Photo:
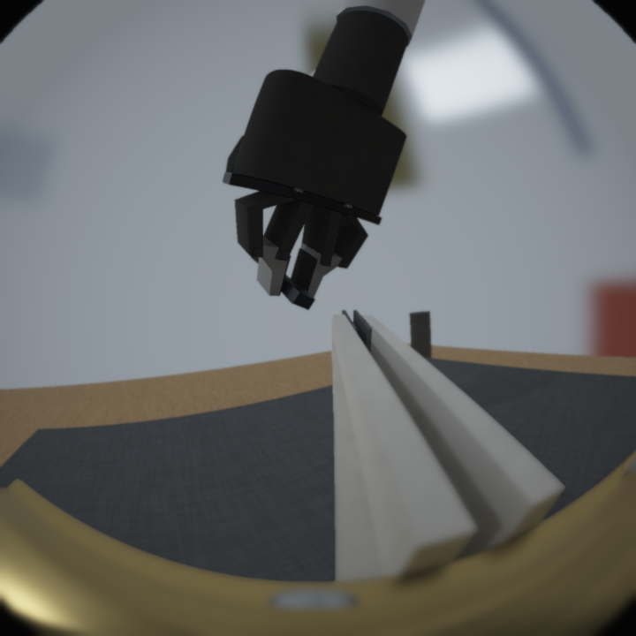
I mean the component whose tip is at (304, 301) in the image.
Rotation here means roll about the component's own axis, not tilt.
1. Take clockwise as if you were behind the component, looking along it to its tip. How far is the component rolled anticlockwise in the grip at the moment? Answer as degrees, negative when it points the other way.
18
